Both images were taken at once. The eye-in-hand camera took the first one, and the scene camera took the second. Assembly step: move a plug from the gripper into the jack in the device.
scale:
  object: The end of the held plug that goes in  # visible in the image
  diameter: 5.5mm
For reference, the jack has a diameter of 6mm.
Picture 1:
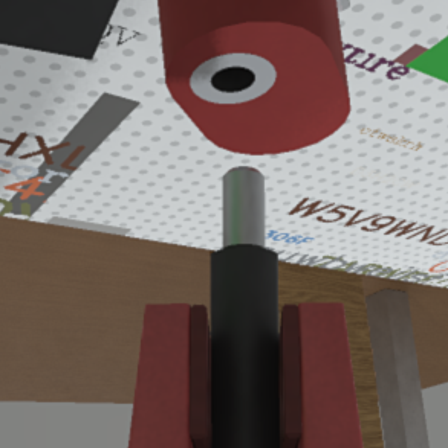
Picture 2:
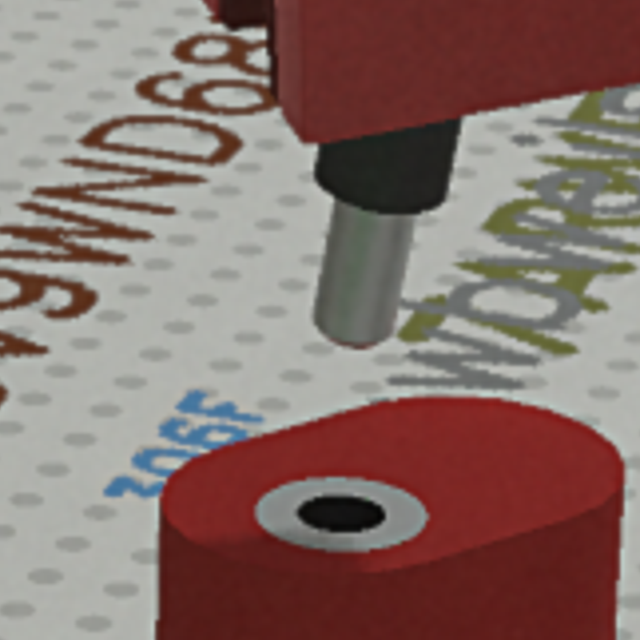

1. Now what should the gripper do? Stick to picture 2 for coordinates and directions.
Tilt the plug's tail end 8 degrees left and 3 degrees away from the camera, pivoting on its tip. Then guide it straight in.
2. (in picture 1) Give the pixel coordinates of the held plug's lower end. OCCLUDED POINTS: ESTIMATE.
(243, 171)
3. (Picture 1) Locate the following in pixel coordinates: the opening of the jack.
(233, 79)
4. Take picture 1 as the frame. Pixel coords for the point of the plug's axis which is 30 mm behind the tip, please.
(245, 402)
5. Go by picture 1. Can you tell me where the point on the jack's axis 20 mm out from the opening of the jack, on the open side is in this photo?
(249, 223)
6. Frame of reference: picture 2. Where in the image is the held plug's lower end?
(350, 335)
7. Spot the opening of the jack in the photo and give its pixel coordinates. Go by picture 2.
(341, 514)
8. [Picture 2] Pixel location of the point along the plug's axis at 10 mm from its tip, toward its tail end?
(377, 197)
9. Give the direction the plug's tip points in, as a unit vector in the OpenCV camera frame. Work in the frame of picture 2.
[-0.15, 0.87, 0.46]
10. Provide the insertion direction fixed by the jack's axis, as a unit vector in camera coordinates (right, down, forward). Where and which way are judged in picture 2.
[-0.02, 0.91, 0.41]
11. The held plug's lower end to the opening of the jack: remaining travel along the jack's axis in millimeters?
13 mm
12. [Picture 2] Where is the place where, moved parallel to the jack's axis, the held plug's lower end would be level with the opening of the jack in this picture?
(343, 514)
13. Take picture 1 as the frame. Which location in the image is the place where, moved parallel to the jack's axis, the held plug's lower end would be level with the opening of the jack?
(233, 80)
